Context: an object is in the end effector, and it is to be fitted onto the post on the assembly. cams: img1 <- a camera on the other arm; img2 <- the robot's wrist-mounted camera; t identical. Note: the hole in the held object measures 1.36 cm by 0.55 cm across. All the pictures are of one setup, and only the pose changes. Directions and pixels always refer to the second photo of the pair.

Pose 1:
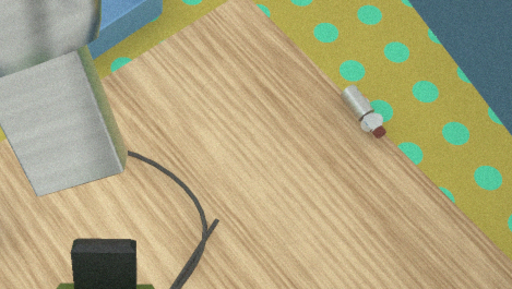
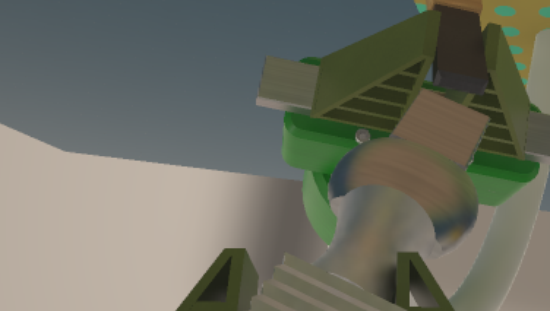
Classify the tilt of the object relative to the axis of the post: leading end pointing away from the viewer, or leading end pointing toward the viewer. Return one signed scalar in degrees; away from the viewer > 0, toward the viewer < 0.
7

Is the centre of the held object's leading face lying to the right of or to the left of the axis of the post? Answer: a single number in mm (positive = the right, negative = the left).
-2.9

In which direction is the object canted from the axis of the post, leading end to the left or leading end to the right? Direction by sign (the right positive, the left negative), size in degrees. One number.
18
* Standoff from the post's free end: 14.3 mm

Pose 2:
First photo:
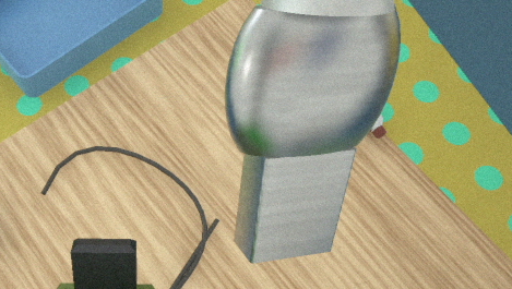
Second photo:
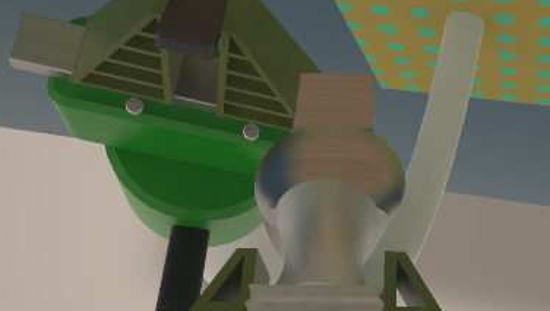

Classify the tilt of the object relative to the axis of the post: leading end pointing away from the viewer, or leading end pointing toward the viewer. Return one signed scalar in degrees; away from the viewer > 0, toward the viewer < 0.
0

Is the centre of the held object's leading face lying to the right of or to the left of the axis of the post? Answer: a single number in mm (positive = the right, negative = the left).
34.4

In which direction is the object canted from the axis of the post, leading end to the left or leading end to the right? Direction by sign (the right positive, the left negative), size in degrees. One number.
0
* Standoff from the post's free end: 0.2 mm

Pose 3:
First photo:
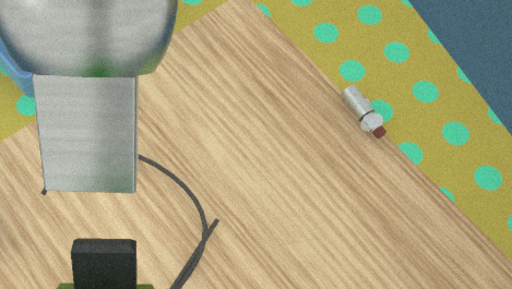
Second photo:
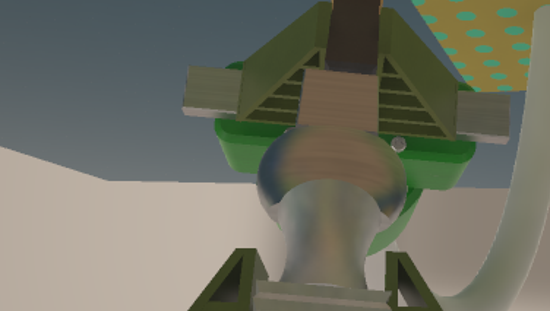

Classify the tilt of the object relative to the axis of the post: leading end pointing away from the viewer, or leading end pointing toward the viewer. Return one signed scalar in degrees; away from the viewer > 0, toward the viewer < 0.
-1

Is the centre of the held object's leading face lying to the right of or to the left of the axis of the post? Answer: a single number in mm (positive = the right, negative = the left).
-1.9

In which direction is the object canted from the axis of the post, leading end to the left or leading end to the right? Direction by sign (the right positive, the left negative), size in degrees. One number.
-1
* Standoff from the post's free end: 11.4 mm

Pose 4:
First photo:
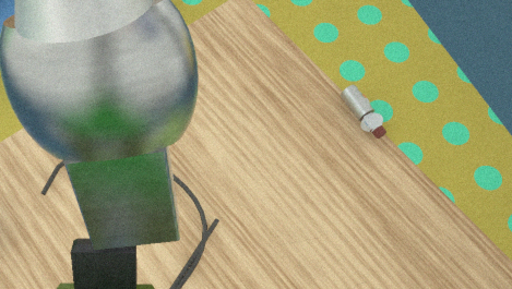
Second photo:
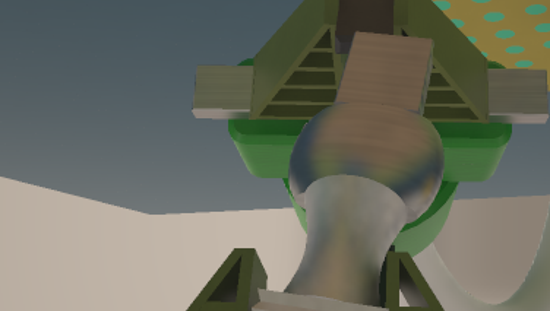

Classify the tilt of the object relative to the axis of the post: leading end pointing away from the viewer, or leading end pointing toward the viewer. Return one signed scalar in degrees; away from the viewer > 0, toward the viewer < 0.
-14

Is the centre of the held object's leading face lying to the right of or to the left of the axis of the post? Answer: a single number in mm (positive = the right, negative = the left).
6.4

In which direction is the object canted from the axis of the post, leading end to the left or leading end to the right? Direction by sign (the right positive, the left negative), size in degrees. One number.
8
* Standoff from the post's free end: 2.3 mm

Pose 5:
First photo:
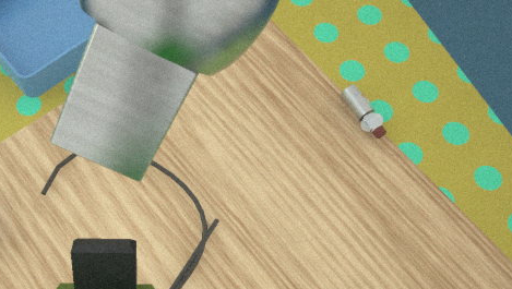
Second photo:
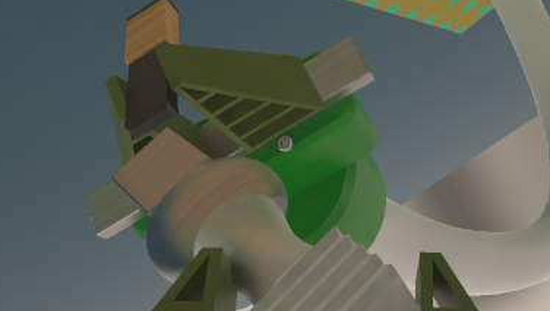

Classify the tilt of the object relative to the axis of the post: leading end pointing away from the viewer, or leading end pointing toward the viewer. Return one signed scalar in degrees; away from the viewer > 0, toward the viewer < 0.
13

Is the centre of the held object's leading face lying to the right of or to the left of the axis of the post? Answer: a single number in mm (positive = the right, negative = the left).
0.0

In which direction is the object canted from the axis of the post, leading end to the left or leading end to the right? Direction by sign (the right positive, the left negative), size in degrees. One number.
-22
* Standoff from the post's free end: 18.5 mm
